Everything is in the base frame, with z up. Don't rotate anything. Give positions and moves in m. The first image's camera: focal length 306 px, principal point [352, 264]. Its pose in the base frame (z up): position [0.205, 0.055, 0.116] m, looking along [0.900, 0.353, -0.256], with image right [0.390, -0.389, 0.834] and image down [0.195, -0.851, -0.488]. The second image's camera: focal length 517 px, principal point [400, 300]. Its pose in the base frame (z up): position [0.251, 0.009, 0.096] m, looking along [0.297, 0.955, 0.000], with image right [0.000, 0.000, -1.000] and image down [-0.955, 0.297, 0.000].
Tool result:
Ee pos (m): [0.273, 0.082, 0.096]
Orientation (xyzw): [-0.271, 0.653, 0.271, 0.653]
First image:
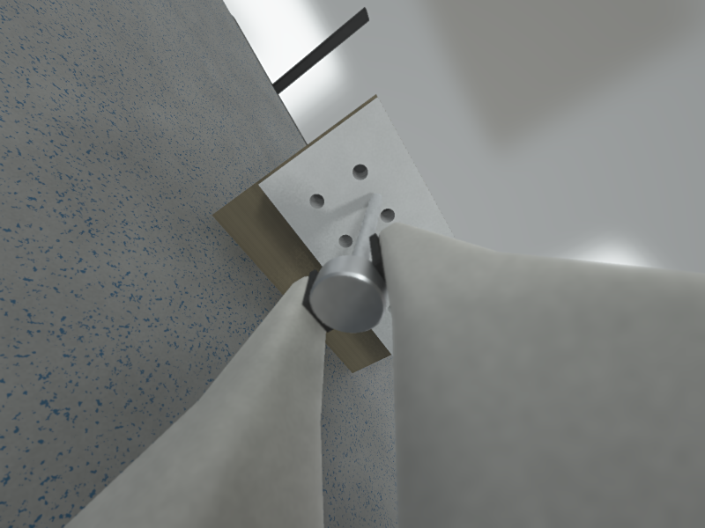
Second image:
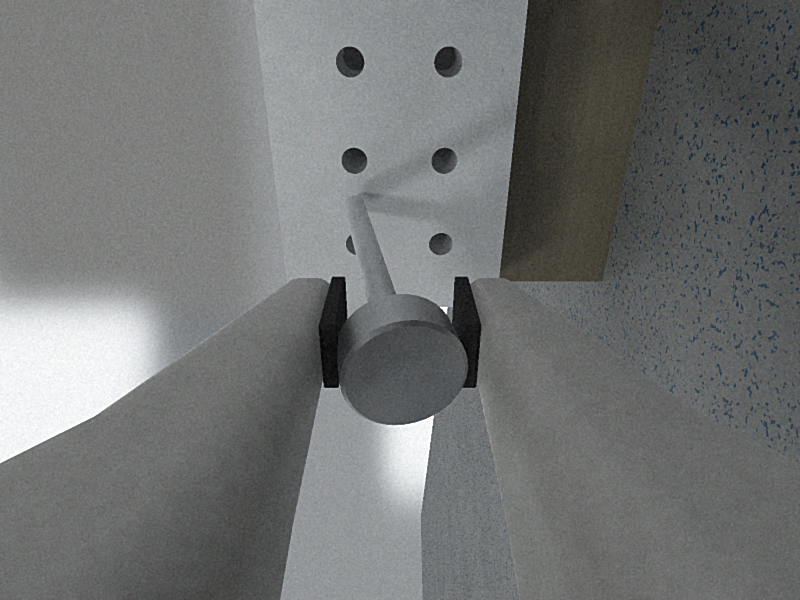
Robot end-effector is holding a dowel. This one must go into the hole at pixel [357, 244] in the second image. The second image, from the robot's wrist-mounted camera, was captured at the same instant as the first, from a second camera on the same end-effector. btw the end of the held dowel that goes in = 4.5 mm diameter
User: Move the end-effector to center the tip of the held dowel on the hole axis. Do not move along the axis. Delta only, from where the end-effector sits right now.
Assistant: [-0.007, 0.008, 0.000]
